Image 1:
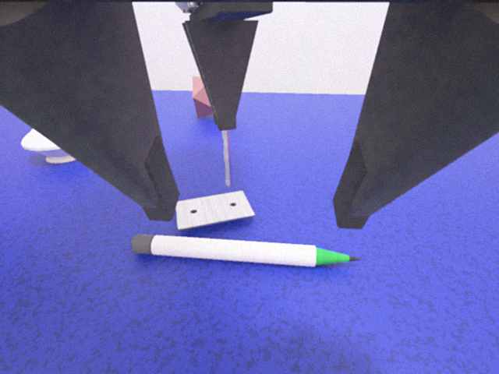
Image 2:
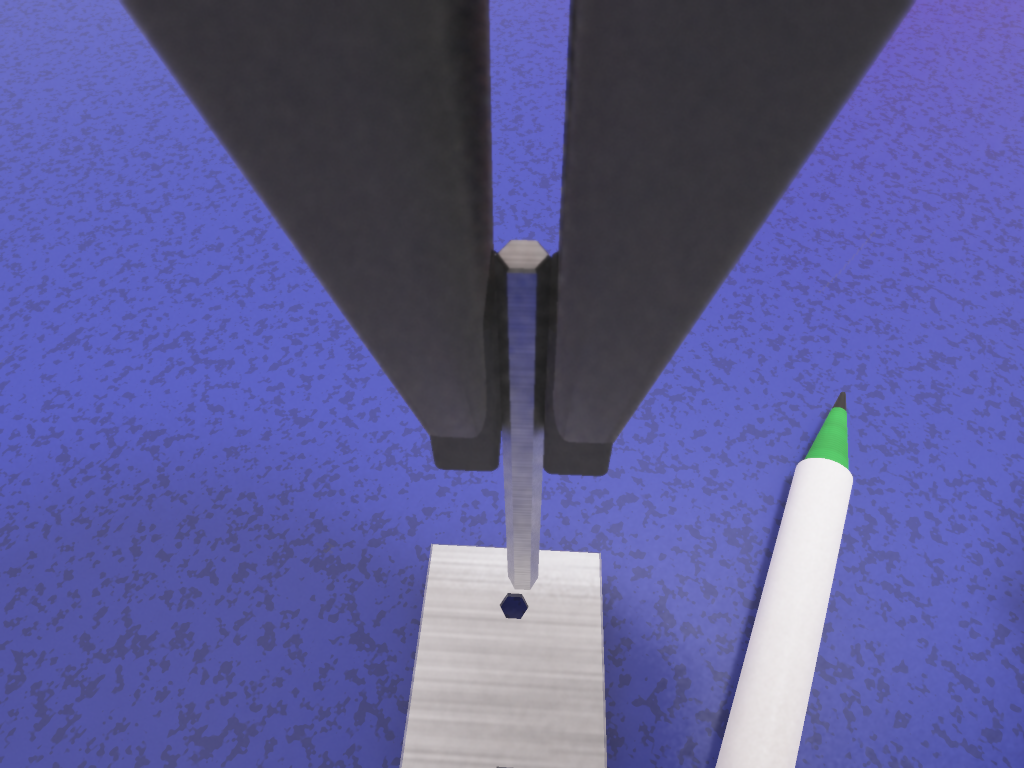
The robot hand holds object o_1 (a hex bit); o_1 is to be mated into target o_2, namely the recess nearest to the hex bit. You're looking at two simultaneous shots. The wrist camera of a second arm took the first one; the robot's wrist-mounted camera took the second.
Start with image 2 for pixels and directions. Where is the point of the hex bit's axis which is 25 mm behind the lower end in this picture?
(523, 493)

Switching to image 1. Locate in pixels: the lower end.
(229, 184)

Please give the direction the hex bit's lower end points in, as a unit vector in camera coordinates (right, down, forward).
[0.02, 0.87, 0.49]

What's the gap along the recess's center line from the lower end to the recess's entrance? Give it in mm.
17 mm

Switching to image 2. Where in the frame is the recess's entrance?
(514, 605)

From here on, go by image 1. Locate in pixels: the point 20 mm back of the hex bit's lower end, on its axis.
(227, 155)

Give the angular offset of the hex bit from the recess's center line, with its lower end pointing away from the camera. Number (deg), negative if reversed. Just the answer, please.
-1

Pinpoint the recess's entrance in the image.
(233, 204)

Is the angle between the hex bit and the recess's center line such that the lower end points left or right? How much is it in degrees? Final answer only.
0°

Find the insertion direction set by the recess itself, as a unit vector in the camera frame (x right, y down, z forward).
[0.02, 0.86, 0.51]

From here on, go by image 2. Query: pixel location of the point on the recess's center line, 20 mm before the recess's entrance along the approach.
(514, 555)

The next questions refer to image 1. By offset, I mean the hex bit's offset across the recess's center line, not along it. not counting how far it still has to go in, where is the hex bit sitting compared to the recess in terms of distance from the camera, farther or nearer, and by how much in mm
nearer, 2 mm

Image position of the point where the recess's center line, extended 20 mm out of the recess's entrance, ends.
(231, 178)

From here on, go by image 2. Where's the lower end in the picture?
(523, 577)

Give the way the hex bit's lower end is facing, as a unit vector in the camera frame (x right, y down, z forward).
[0.01, 0.64, 0.77]

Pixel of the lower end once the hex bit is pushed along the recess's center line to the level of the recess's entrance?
(521, 617)

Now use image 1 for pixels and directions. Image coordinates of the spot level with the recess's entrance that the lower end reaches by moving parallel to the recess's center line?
(230, 206)

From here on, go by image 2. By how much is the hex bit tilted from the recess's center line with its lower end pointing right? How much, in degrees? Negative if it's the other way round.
1

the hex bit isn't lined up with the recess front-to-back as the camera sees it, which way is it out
forward, toward the camera

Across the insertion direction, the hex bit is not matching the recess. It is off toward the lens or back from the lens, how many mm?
Toward the lens, 2 mm.
